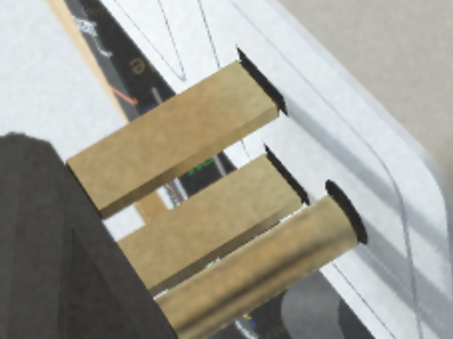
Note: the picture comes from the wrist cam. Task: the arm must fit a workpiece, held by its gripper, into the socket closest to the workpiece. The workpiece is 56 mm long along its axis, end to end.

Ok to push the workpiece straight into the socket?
Yes. It's lined up and straight, so slide it straight in.
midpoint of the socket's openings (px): (307, 167)
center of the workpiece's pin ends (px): (306, 171)
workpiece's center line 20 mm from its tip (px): (99, 296)
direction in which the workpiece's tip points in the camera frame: [0.85, -0.51, 0.10]
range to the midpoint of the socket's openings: 9.5 cm
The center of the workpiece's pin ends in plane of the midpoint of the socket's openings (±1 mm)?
yes
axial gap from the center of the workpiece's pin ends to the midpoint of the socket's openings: 0.2 mm
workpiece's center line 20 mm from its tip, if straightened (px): (98, 295)
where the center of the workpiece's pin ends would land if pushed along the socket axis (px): (308, 170)
